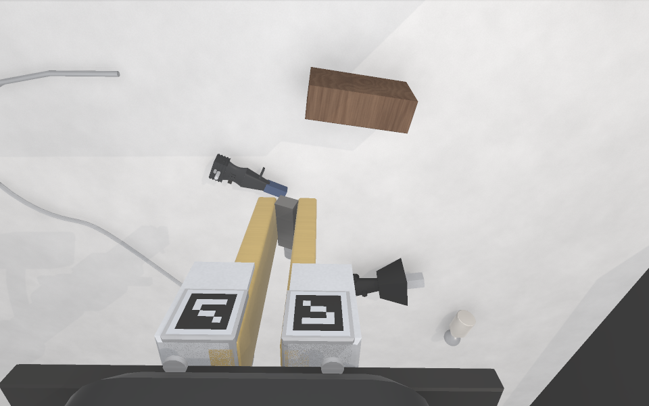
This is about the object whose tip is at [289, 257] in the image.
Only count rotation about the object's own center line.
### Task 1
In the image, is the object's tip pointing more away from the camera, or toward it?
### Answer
Away
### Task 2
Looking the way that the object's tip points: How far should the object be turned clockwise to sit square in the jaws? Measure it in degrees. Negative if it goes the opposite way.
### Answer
-21
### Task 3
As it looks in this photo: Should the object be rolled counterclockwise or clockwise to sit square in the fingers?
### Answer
Counterclockwise
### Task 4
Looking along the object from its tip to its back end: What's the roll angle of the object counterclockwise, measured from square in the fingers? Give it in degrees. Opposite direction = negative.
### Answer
21
